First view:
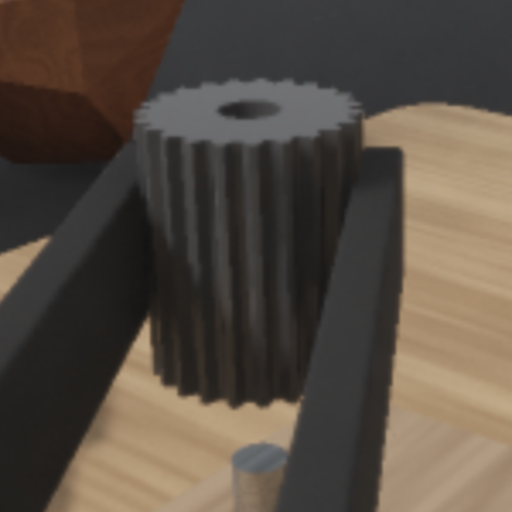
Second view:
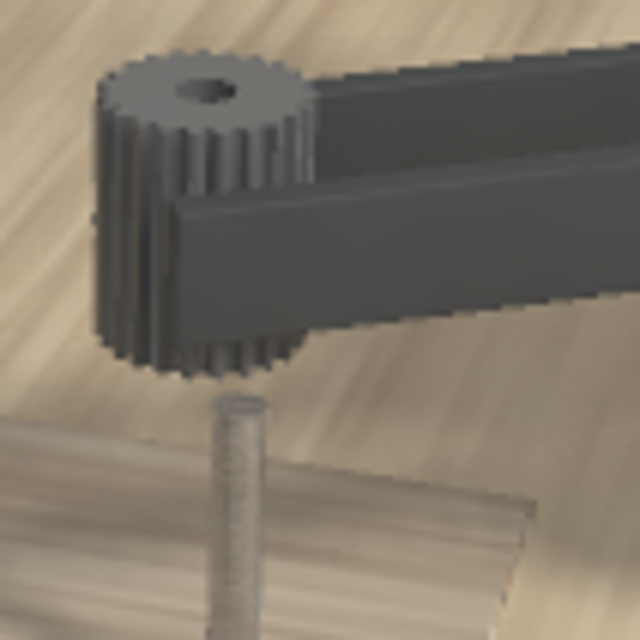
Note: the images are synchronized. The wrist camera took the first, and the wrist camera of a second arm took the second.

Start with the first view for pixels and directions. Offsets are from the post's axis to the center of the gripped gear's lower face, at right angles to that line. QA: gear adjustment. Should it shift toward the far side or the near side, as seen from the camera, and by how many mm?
Near side, 4 mm

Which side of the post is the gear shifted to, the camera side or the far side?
The far side, 4 mm.
